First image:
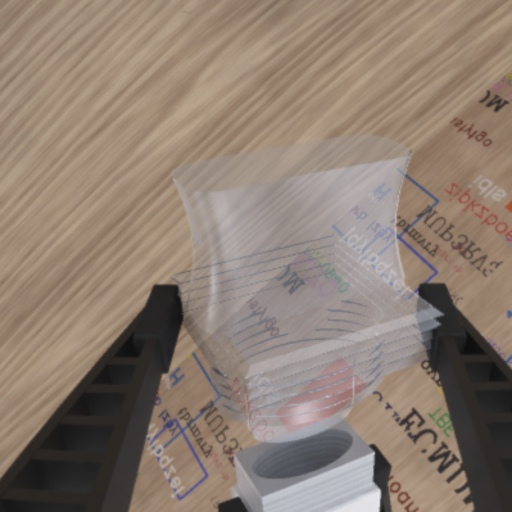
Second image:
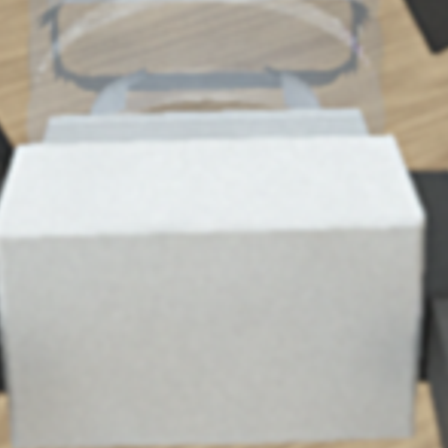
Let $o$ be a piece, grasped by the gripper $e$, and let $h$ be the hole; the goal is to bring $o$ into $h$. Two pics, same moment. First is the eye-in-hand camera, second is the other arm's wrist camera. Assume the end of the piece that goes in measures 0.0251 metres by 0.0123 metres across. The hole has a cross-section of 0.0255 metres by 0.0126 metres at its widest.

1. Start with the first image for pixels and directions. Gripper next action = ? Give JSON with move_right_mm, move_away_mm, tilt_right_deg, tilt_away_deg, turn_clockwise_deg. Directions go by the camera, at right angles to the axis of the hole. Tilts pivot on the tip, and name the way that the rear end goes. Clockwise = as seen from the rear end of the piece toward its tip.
{"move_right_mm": 0.0, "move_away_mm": 0.0, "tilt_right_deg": 0, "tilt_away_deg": 0, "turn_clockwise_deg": 0}

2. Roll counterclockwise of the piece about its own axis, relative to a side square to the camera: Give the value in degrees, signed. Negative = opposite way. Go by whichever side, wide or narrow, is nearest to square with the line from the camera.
27

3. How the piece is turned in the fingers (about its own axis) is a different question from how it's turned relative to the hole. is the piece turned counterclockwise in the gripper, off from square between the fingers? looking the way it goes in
yes

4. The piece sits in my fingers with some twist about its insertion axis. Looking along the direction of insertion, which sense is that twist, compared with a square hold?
Counterclockwise

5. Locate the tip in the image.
(302, 419)

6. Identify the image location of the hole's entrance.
(303, 453)

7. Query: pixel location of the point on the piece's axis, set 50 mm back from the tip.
(296, 205)

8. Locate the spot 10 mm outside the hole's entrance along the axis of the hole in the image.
(302, 420)

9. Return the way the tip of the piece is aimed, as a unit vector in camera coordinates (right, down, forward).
[0.01, 0.85, 0.53]

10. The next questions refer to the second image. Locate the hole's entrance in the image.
(206, 192)

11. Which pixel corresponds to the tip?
(206, 155)

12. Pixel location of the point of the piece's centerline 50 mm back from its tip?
(205, 30)

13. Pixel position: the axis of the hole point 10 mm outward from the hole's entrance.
(205, 157)

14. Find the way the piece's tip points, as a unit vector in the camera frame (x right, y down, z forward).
[0.02, 0.39, -0.92]

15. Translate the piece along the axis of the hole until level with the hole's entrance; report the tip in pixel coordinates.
(207, 191)

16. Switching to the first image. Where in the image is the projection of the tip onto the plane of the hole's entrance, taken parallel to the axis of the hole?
(303, 453)
